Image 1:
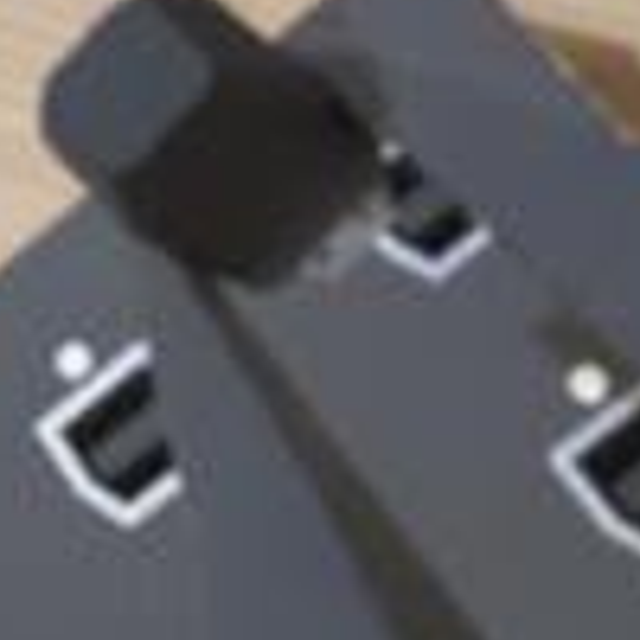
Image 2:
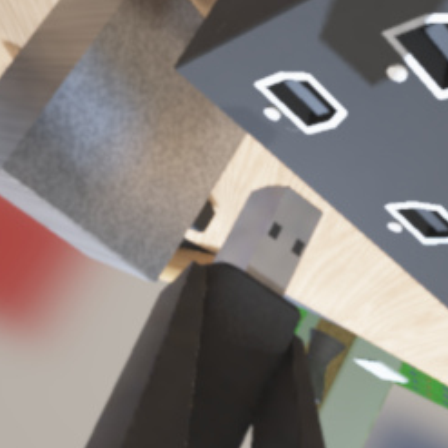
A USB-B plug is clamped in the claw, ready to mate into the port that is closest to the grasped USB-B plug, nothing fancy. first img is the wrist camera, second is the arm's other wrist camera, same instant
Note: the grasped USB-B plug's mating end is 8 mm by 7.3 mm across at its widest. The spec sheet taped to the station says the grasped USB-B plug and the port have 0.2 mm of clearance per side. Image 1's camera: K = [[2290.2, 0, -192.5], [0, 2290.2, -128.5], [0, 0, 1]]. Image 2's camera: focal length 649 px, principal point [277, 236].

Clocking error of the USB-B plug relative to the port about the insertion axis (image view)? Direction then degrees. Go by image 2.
CCW 7 deg
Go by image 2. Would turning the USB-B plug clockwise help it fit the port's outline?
Yes.
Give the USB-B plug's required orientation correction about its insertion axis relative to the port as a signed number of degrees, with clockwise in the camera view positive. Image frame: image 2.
7°
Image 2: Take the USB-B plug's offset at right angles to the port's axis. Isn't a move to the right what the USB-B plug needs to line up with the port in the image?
No
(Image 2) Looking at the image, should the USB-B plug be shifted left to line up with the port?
Yes
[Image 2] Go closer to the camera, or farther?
Closer.
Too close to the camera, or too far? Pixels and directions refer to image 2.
Too far.
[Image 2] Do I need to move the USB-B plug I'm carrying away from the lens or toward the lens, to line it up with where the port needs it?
I need to move it toward the lens.
